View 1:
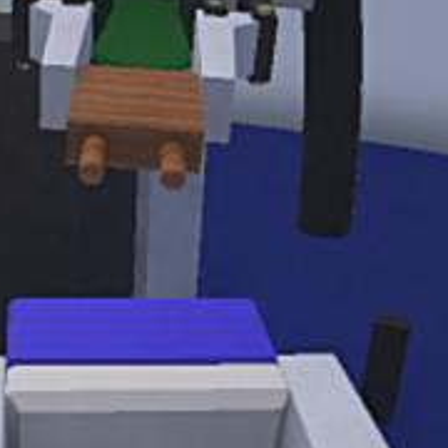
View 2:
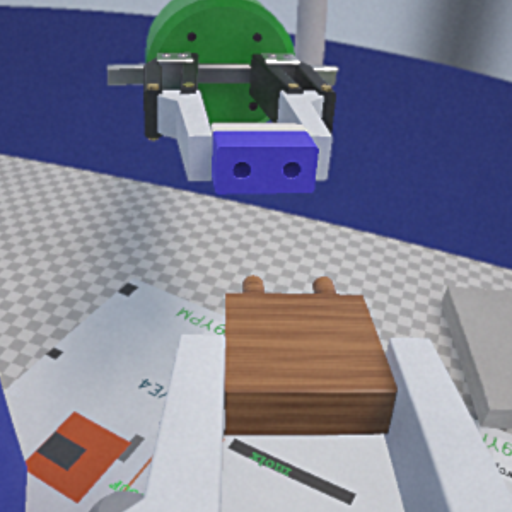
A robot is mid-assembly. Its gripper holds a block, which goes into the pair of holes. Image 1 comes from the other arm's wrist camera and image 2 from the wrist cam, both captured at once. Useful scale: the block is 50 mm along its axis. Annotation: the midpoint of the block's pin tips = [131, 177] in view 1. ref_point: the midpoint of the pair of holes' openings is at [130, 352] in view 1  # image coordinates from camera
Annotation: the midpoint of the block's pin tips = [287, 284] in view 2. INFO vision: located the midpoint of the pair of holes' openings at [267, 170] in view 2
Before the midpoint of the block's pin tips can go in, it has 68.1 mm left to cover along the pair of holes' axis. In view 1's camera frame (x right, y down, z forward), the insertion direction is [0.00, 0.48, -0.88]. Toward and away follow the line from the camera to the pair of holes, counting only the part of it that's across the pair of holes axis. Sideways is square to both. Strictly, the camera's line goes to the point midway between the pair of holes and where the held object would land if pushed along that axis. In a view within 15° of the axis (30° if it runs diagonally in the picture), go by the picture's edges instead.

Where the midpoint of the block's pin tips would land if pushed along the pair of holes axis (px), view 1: [178, 349]
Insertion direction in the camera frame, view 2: [-0.14, -0.60, 0.79]
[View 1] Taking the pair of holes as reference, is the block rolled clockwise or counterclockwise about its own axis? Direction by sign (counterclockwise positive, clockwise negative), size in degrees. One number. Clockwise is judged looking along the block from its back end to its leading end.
1
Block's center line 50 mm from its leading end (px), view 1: [137, 87]
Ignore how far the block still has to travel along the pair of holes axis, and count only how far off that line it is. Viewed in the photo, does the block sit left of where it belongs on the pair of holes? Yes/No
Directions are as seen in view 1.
No
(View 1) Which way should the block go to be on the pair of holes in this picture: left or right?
left
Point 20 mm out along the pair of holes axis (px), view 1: [118, 287]
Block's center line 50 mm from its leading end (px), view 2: [310, 414]
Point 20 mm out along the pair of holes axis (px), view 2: [278, 196]
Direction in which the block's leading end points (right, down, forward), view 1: [-0.13, 0.58, -0.80]
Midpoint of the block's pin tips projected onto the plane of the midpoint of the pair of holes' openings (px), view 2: [246, 169]
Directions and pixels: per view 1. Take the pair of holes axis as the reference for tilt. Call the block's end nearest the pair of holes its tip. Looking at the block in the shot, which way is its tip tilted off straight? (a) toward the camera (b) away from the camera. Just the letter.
b
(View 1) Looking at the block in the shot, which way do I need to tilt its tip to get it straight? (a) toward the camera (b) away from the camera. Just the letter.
a
